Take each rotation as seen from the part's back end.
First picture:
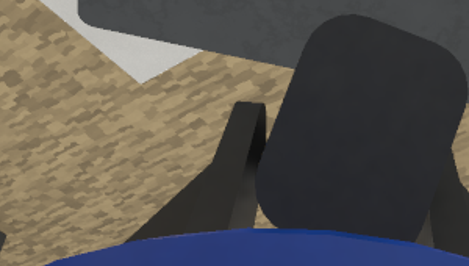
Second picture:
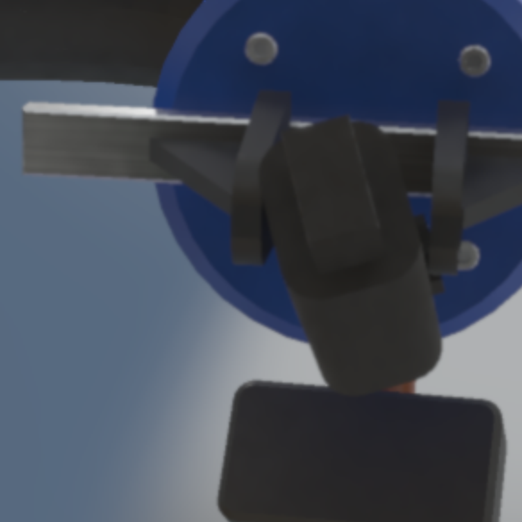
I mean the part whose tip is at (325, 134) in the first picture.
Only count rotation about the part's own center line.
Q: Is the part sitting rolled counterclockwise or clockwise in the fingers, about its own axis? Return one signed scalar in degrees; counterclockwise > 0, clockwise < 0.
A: -17
